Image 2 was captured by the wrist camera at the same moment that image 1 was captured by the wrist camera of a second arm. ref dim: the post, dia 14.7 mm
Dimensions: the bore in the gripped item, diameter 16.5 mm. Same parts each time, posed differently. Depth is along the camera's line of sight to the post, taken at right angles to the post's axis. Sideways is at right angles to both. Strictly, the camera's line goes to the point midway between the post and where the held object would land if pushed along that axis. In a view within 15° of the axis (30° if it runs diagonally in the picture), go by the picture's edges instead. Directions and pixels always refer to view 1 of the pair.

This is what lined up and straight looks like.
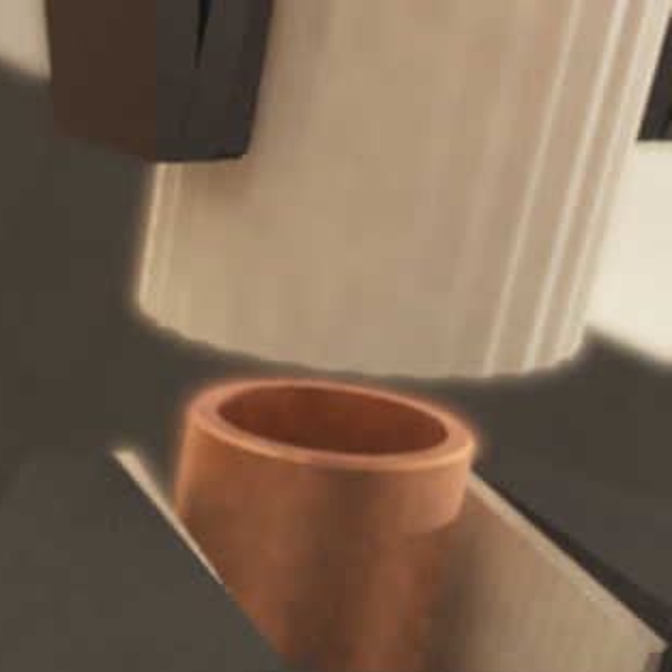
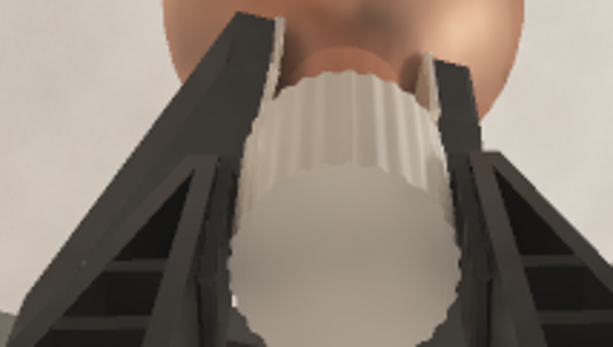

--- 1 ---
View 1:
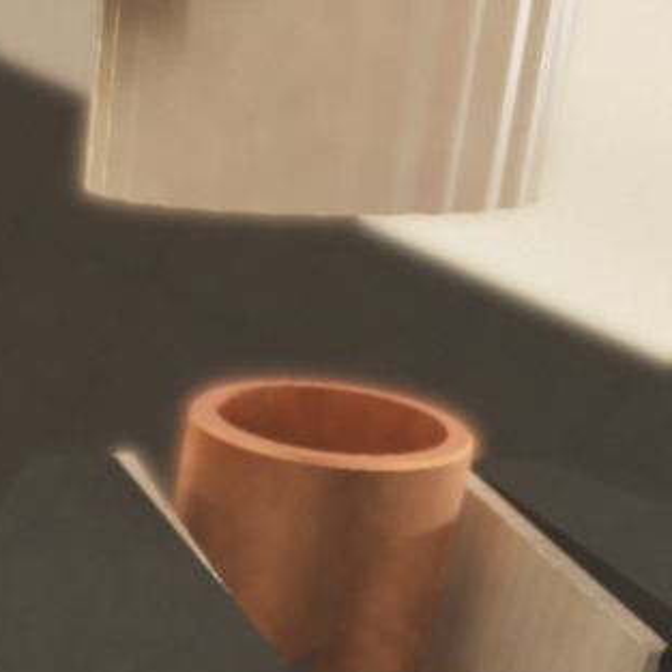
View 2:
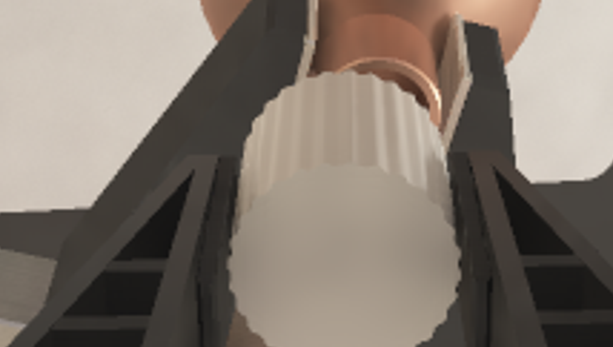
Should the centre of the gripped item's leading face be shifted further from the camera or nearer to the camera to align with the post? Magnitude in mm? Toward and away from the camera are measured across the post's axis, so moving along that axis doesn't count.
2.2 mm further
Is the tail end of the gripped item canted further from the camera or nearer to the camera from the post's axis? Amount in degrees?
4.4° further
